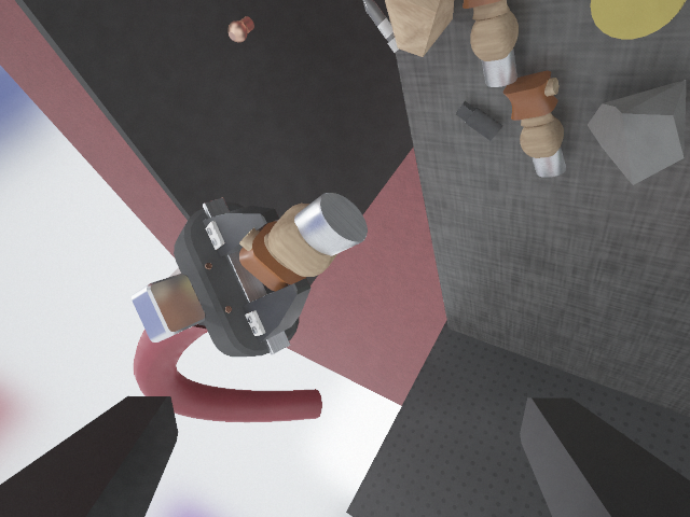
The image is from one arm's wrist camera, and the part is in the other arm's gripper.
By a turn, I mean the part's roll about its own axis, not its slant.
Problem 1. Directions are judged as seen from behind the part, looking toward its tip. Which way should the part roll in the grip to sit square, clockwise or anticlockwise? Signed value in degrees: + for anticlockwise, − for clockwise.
+26.4
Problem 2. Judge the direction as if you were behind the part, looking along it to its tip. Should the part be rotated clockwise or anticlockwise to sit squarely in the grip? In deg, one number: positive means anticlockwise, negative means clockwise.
+26.4
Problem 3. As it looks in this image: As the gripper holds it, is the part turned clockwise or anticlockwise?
anticlockwise
